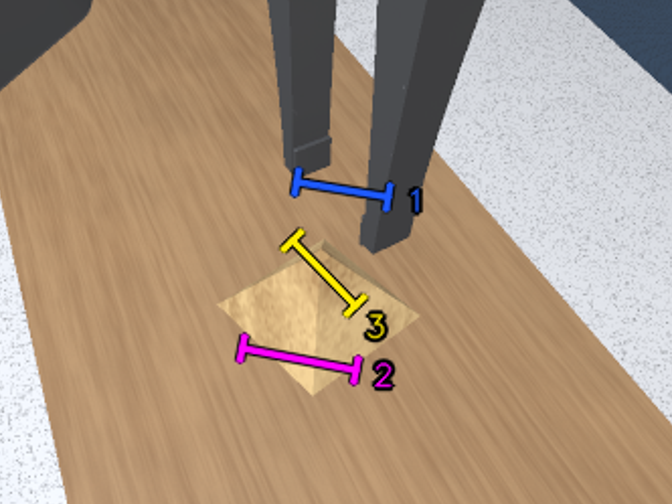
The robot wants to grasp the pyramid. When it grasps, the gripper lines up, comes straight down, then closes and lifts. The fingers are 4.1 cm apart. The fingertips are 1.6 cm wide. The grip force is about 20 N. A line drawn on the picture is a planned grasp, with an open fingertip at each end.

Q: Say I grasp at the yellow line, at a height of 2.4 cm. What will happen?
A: It slips out of the fingers as they lift.
